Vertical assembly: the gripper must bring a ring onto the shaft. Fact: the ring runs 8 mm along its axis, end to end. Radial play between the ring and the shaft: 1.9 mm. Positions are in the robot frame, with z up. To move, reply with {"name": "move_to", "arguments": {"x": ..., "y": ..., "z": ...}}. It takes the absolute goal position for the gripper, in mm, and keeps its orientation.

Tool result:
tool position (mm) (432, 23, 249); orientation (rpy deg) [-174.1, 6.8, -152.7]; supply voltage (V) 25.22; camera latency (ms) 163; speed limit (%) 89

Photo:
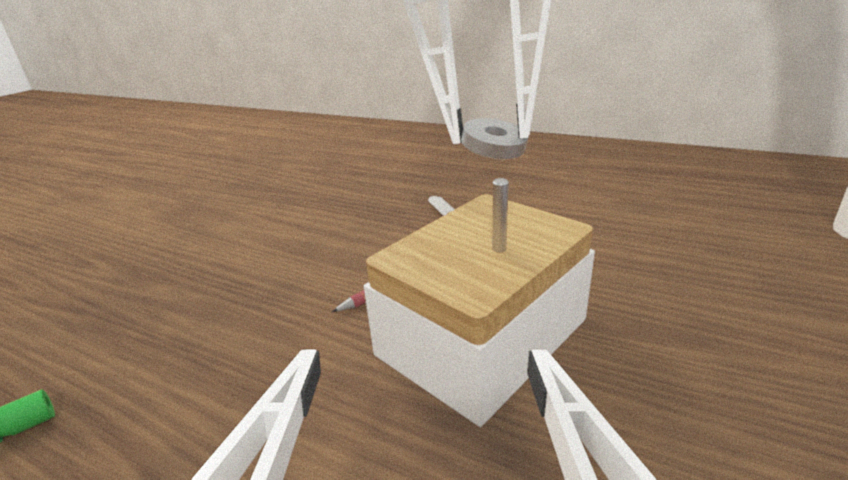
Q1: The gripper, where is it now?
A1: (432, 23, 249)
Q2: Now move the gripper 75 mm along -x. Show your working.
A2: Now at (432, 23, 249)
Move by (-75, 0, 0)
x: 432 - 75 = 357
y: 23 + 0 = 23
z: 249 + 0 = 249
So: {"name": "move_to", "arguments": {"x": 357, "y": 23, "z": 249}}
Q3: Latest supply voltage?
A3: 25.22 V
